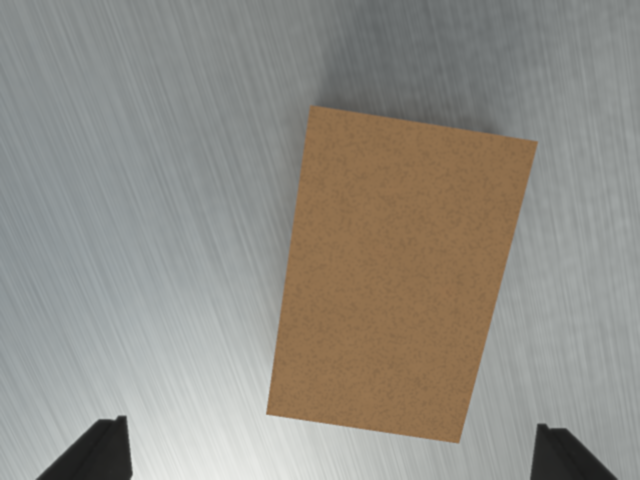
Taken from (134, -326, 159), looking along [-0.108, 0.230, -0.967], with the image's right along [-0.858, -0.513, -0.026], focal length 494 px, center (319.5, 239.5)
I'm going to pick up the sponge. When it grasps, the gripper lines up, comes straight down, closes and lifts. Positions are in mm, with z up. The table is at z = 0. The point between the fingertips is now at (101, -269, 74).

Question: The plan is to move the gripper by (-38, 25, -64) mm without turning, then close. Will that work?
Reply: No.

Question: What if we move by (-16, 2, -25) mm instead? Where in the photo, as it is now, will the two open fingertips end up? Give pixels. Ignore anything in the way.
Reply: (221, 415) and (539, 421)

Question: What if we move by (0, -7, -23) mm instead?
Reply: (181, 360) and (513, 366)
